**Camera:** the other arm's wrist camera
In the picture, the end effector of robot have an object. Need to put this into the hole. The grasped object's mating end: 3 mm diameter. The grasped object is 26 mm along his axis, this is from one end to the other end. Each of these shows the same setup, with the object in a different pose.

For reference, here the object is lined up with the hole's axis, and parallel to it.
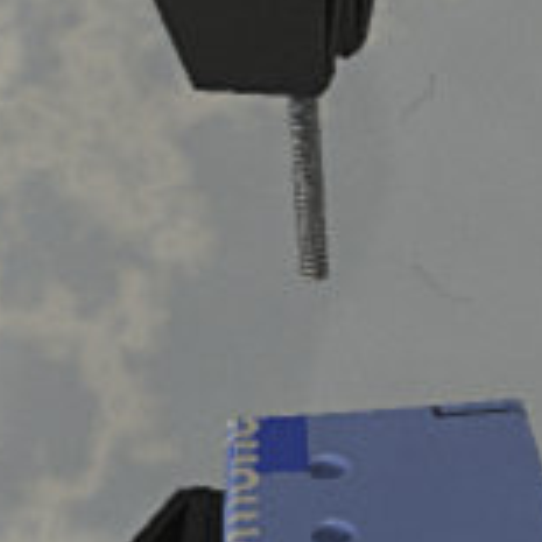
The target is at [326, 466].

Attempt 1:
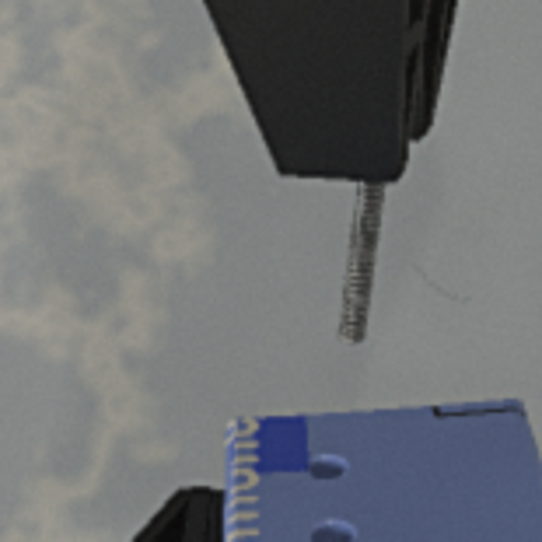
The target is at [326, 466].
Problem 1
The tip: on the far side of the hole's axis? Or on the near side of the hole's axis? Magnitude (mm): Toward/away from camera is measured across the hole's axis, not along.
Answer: 9.2 mm to the far side

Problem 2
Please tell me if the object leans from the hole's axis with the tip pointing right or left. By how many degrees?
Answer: 9° left

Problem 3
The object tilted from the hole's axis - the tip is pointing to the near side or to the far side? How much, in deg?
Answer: 3° to the far side

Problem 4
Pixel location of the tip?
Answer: [351, 337]

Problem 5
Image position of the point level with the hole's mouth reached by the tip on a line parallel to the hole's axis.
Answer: [355, 418]

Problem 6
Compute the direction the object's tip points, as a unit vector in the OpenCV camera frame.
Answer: [-0.12, 0.96, 0.25]

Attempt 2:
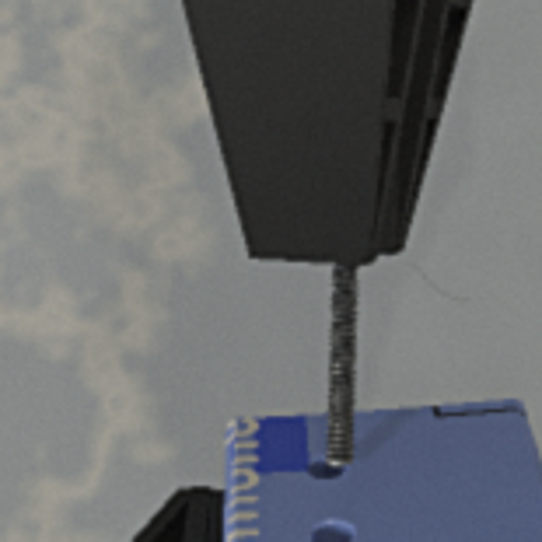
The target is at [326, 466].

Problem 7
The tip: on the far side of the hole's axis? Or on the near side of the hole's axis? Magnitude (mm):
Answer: 0.4 mm to the near side

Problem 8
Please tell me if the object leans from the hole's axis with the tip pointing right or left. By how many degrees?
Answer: 5° left

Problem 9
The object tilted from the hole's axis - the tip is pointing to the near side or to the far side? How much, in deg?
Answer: 20° to the near side

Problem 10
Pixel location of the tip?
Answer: [339, 463]

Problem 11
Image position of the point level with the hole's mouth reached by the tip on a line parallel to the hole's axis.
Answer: [339, 468]

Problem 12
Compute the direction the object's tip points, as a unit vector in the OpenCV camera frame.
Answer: [-0.03, 0.99, -0.13]

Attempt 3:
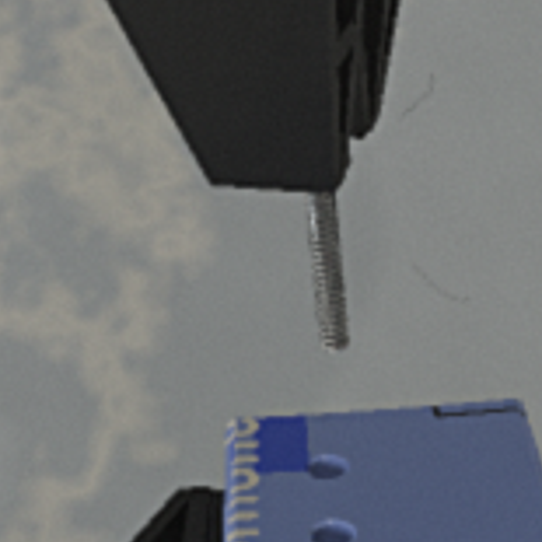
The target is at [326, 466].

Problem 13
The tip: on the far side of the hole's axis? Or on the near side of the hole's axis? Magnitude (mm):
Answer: 0.2 mm to the near side

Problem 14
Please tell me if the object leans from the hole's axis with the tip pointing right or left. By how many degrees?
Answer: 2° right

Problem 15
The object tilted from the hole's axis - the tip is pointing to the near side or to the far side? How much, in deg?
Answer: 5° to the far side

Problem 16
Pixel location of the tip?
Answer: [334, 344]

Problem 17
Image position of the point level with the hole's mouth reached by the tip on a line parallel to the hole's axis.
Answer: [342, 466]

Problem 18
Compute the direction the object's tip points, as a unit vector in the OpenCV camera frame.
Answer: [0.07, 0.95, 0.29]

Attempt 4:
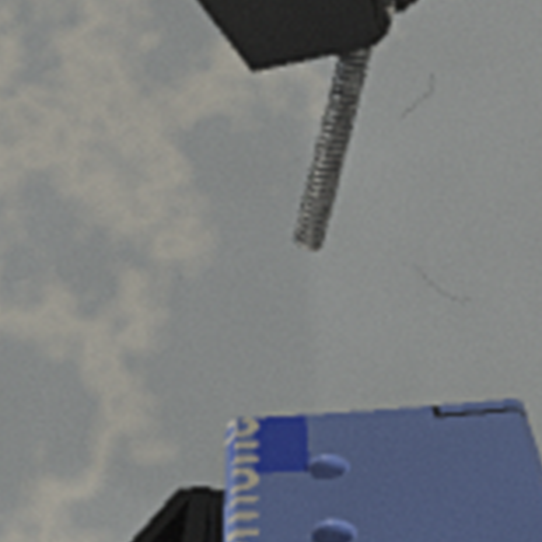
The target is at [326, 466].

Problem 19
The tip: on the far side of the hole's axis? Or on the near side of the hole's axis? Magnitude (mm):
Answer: 1.8 mm to the near side

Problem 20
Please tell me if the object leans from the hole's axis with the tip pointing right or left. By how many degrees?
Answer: 15° left

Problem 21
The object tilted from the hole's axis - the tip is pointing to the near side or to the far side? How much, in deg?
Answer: 5° to the far side

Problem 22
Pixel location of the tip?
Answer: [307, 244]

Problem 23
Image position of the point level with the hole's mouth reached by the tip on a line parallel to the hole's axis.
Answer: [322, 476]

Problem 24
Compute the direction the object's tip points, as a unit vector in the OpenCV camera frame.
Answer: [-0.23, 0.93, 0.28]

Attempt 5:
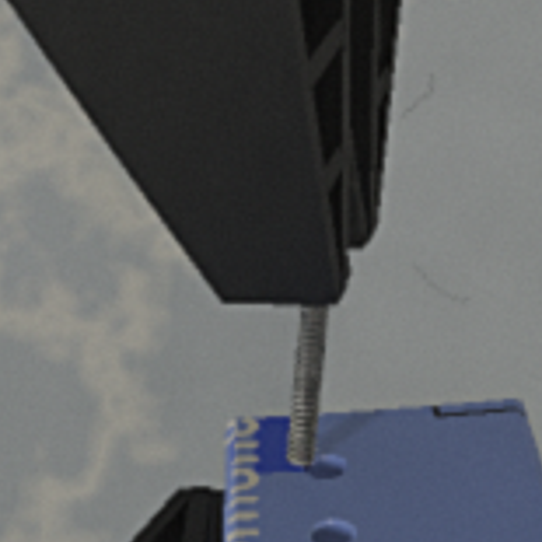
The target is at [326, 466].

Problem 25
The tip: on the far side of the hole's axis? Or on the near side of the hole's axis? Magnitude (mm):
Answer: 1.1 mm to the far side

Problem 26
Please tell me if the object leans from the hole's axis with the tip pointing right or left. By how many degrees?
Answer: 8° left

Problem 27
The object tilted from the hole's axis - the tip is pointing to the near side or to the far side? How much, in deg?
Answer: 4° to the near side

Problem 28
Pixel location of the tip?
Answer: [300, 459]

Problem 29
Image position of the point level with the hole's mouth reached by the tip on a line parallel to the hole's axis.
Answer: [300, 462]

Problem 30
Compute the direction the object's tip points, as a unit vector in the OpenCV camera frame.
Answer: [-0.09, 0.99, 0.14]

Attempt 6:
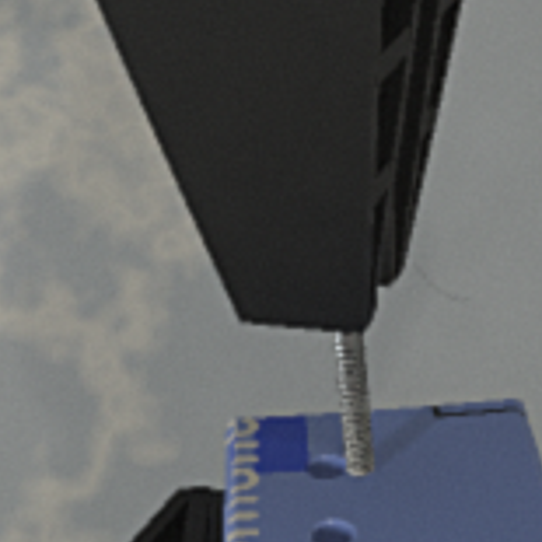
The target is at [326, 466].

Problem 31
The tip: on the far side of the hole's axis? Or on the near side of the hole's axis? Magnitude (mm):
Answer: 1.1 mm to the near side

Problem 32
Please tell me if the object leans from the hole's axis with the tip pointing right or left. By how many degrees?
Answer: 2° right

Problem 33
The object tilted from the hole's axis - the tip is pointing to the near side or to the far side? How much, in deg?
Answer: 6° to the far side

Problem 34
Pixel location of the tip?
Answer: [360, 468]

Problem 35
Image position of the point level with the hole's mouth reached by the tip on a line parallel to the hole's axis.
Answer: [360, 470]

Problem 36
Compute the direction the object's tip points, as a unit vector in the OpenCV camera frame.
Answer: [0.07, 0.95, 0.31]

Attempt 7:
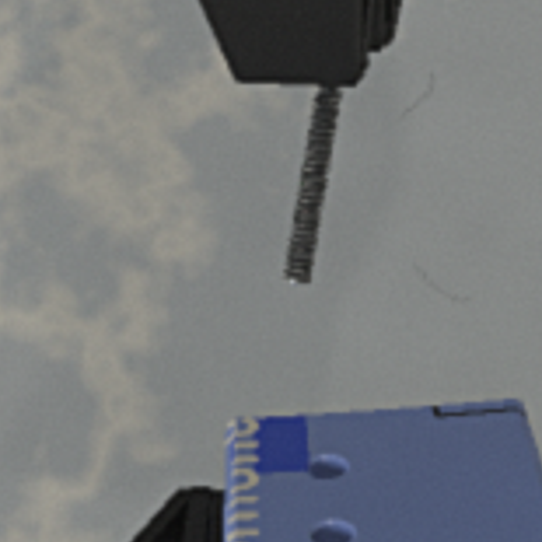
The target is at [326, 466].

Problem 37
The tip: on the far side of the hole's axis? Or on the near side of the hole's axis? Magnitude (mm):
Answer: 0.9 mm to the far side

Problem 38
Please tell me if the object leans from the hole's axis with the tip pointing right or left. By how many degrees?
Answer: 13° left

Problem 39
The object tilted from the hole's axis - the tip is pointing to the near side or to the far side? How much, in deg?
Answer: 13° to the near side

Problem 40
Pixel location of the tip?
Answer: [296, 281]

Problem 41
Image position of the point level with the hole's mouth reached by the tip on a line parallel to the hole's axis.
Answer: [309, 462]

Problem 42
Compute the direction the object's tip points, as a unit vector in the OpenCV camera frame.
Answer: [-0.17, 0.99, -0.03]
